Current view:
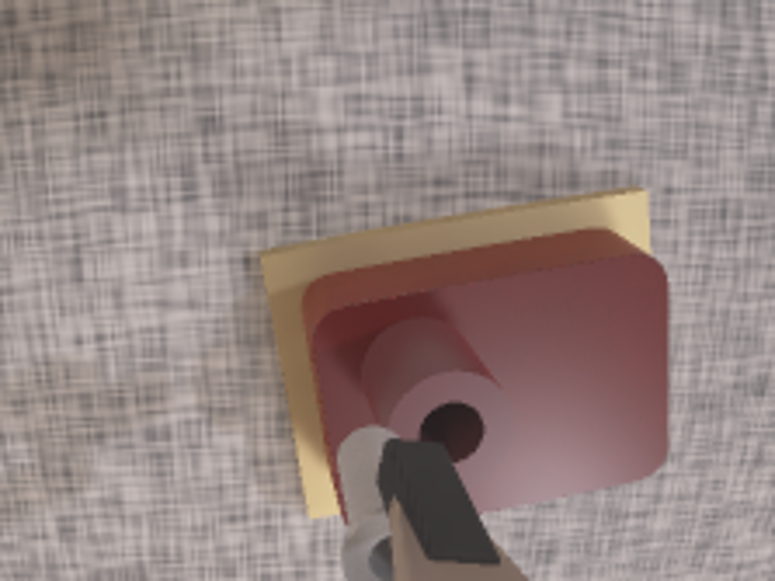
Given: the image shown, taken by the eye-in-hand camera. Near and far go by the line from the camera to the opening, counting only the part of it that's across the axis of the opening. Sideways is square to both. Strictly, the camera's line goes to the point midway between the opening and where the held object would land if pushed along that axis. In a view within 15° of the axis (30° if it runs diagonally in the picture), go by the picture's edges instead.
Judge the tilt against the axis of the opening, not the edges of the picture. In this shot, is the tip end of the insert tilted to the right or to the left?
It's tilted to the right.
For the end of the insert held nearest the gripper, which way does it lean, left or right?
left
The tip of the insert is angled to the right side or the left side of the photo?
It is angled to the right side.
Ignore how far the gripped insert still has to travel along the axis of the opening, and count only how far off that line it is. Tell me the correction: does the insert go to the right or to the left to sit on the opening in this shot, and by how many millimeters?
To the right, 15.5 millimeters
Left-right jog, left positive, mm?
-15.5 mm
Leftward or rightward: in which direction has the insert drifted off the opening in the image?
Leftward
